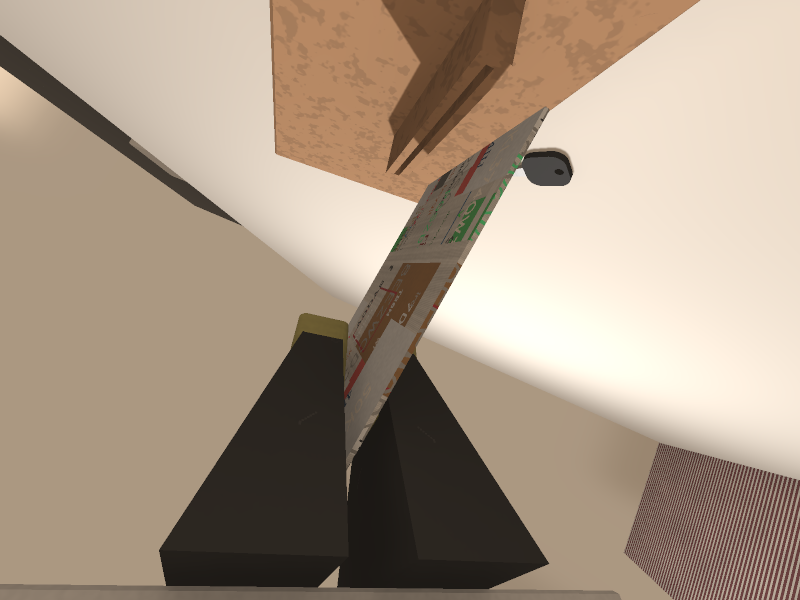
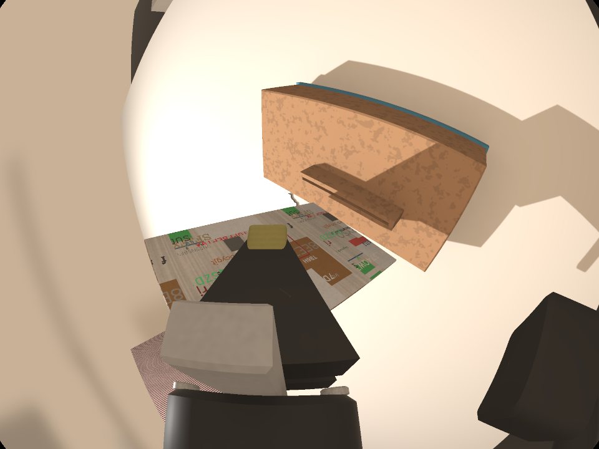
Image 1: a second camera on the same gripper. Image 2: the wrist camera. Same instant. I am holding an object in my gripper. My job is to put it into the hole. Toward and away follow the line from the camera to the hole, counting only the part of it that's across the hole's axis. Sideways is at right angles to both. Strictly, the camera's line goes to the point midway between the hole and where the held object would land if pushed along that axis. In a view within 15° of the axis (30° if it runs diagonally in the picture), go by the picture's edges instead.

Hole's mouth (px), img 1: [429, 136]
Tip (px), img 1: [469, 158]
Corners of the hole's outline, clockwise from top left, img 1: [484, 66], [492, 70], [399, 174], [394, 173]
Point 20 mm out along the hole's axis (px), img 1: [413, 211]
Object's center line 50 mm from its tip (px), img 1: [356, 357]
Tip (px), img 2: [351, 228]
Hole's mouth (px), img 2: [342, 198]
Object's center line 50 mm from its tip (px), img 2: [266, 260]
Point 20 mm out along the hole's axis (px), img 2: [318, 216]
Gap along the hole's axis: 9.2 mm
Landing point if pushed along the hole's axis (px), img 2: [360, 219]
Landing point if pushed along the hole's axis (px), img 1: [477, 120]

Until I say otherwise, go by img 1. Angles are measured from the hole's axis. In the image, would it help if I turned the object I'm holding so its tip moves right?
No

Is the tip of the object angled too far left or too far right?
Too far right

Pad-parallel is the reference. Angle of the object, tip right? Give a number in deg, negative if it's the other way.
16

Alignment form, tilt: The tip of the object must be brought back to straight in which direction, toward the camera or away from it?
The tip must be brought back 2° away from the camera.

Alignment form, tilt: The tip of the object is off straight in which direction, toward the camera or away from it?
The tip is off straight by 2° toward the camera.

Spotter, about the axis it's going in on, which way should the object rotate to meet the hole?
Clockwise

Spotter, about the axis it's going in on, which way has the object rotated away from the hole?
Counterclockwise

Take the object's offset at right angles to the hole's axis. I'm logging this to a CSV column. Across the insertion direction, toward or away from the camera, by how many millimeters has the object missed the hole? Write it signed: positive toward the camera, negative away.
10.0

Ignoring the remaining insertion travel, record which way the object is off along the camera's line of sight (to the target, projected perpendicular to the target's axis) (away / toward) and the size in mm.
Toward, 10.0 mm
